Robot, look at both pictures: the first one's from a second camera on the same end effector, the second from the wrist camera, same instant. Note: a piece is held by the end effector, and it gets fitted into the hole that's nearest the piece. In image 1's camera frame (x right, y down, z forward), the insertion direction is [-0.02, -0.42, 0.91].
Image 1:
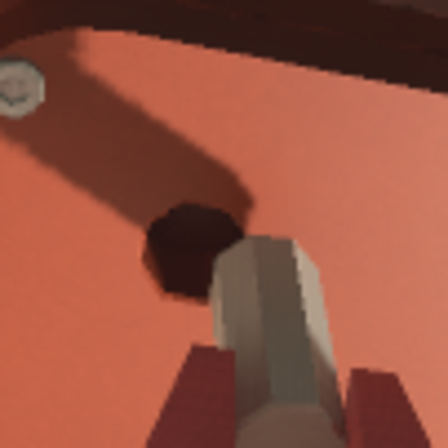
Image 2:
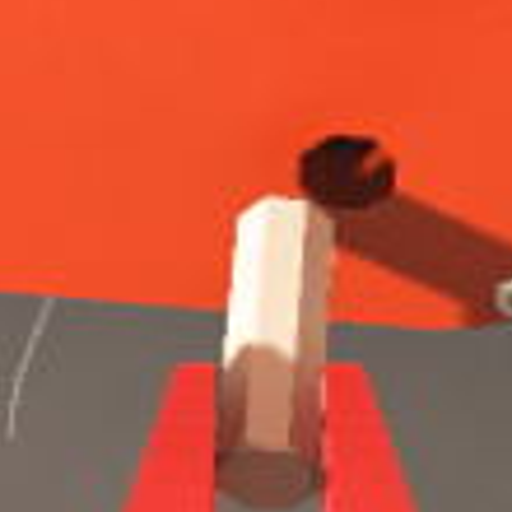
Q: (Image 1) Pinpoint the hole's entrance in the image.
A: (195, 253)
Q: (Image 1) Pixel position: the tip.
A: (263, 280)
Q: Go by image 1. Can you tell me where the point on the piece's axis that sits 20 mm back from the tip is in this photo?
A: (281, 416)
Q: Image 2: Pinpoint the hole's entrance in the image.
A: (348, 176)
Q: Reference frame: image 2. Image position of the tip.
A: (286, 230)
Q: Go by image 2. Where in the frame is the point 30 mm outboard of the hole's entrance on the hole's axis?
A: (335, 457)
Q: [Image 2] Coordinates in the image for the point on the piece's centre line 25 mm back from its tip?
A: (266, 478)
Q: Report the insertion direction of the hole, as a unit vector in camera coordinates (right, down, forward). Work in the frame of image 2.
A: [0.06, -0.74, 0.67]
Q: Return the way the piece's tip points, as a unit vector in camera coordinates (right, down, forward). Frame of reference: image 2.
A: [0.06, -0.76, 0.64]
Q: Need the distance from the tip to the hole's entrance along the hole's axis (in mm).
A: 5.3 mm
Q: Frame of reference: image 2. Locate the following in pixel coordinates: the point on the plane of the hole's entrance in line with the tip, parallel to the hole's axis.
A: (289, 186)
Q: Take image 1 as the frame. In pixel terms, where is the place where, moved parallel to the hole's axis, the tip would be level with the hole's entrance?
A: (260, 246)
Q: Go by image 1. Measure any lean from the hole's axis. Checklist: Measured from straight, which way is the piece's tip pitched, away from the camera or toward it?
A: The tip is pitched 2° away from the camera.
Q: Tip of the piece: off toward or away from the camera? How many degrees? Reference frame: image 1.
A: Away, 2°
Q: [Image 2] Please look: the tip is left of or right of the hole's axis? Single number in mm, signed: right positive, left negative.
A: -4.6
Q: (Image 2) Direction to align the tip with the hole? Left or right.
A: right
